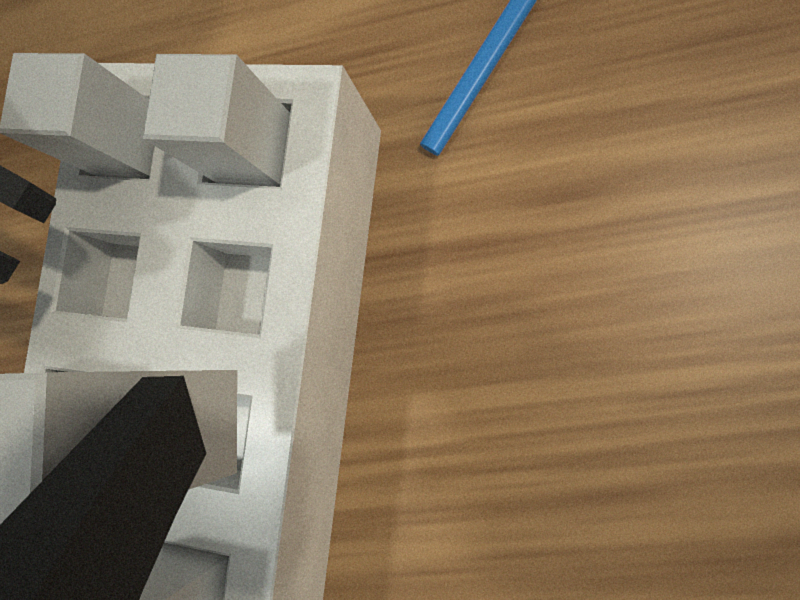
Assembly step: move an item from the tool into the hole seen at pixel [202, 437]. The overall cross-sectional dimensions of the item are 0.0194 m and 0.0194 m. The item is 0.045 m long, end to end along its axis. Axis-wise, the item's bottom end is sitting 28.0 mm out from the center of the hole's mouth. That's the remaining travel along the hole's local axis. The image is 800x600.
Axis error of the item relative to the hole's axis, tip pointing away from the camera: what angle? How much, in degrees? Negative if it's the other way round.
-3

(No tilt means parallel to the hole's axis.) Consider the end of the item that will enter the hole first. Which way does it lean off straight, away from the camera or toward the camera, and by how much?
Toward the camera, 3°

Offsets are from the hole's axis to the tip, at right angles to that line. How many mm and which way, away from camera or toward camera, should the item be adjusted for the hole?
15.9 mm away from the camera.

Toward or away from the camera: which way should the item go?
Away from the camera

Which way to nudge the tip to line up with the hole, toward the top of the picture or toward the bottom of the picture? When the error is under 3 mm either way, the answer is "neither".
Down

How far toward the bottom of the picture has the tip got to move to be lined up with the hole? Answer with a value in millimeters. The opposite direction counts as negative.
3.8

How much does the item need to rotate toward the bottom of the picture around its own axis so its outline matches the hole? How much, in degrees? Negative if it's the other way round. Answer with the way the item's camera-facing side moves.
9

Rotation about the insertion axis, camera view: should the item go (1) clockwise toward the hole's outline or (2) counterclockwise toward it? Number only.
1

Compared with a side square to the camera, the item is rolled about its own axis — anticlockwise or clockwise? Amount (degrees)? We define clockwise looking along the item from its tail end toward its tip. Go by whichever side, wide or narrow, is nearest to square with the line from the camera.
Clockwise, 7°

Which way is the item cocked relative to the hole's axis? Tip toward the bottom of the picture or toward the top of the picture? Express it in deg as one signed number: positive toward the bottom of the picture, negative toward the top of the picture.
1

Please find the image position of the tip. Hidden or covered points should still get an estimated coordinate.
[194, 420]

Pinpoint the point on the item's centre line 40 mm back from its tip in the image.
[10, 449]

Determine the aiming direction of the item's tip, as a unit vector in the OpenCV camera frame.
[0.25, 0.11, 0.96]

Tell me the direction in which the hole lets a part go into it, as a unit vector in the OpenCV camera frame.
[0.20, 0.11, 0.97]

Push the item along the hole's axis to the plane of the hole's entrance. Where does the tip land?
[258, 409]
